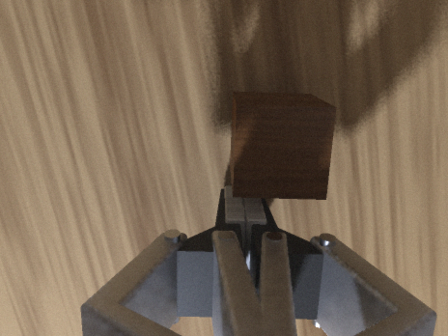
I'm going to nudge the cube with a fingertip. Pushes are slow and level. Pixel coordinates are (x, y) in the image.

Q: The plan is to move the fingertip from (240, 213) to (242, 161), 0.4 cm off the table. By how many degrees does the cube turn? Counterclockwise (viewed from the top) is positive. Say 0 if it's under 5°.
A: -17
